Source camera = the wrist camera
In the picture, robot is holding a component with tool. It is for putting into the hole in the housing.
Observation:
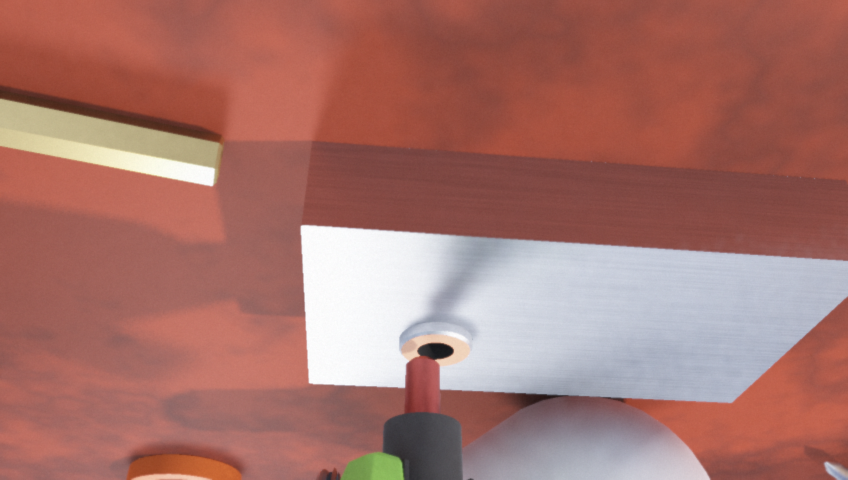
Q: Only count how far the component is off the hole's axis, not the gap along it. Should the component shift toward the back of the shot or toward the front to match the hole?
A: Toward the back
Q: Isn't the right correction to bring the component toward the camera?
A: No
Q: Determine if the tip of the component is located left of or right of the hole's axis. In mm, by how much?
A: Left, 2.1 mm
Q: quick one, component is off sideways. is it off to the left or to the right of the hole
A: to the left
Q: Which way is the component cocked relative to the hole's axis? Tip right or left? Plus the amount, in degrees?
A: 0°
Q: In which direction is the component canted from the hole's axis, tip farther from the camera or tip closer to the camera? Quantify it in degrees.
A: 0°
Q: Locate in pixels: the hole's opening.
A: (435, 350)
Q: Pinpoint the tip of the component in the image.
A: (422, 361)
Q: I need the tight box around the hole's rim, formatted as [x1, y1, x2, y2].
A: [417, 342, 454, 359]
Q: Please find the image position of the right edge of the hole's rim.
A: (454, 350)
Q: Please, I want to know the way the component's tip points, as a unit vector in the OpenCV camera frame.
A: [0.00, -0.81, 0.59]
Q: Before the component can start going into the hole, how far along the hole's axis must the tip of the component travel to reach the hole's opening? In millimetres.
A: 3.0 mm
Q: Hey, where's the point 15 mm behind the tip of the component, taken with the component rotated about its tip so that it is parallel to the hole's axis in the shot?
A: (422, 453)
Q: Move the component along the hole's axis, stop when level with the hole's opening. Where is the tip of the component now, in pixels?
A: (422, 344)
